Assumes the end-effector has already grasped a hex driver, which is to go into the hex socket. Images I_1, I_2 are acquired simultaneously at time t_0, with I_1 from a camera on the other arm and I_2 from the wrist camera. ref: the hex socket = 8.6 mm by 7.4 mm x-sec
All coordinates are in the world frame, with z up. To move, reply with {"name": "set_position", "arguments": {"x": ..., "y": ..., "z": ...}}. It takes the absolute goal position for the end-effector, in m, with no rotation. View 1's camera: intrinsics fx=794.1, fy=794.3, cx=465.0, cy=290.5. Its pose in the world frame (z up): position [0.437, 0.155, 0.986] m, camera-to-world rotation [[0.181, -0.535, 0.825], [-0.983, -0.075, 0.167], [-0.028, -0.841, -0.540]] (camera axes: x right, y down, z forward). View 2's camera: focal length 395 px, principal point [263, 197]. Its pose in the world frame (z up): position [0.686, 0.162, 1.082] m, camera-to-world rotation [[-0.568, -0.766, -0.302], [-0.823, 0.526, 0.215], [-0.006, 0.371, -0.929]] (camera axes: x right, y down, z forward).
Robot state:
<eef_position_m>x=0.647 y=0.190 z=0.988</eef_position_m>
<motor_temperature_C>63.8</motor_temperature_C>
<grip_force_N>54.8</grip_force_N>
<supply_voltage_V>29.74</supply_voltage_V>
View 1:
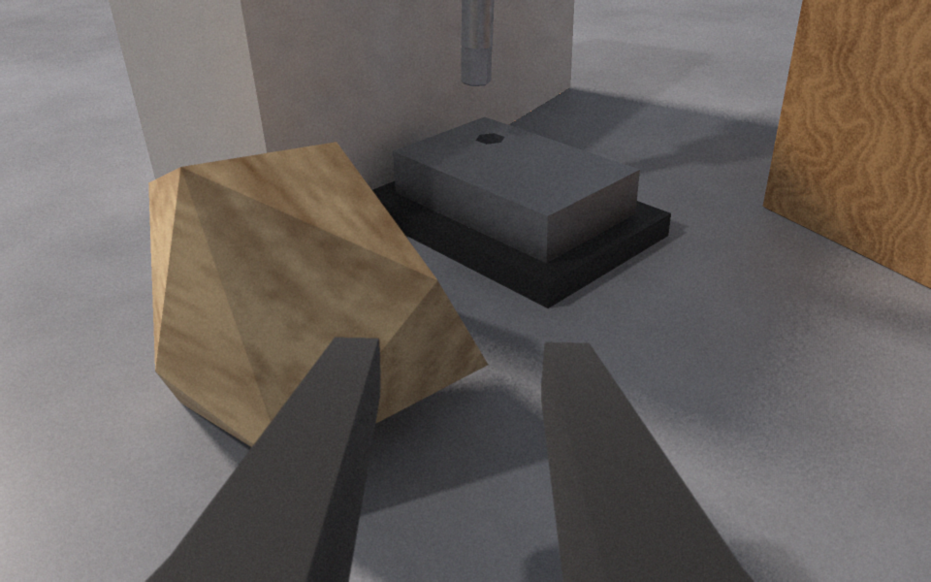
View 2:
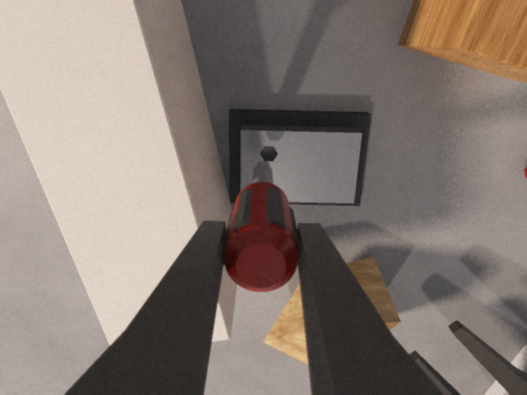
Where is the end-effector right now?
x=0.647 y=0.190 z=0.988
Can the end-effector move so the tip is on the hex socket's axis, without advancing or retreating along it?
{"name": "set_position", "arguments": {"x": 0.647, "y": 0.186, "z": 0.988}}
